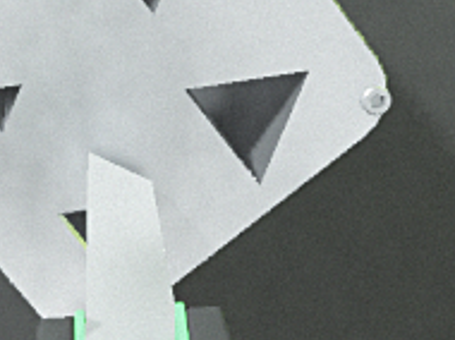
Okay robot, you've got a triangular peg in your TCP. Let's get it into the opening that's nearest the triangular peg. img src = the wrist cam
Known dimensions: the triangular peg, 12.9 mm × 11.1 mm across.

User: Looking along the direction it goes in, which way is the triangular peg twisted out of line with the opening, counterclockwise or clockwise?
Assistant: It's twisted 33° clockwise out of line.
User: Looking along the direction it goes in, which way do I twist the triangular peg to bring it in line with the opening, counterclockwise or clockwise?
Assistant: Twist it 33° counterclockwise.
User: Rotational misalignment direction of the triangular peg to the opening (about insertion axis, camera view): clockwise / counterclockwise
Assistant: clockwise
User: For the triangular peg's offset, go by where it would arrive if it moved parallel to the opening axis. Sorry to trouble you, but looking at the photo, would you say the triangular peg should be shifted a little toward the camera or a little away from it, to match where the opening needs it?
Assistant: away
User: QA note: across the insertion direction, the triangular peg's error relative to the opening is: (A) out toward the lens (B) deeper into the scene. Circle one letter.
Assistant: A
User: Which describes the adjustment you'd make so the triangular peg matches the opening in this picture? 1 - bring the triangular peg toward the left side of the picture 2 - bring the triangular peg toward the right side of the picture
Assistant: 1
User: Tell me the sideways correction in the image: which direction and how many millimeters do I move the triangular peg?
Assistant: Left, 3.3 mm
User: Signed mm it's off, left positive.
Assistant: -3.3 mm
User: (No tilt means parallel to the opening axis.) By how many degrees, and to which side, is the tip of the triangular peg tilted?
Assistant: 4° to the right
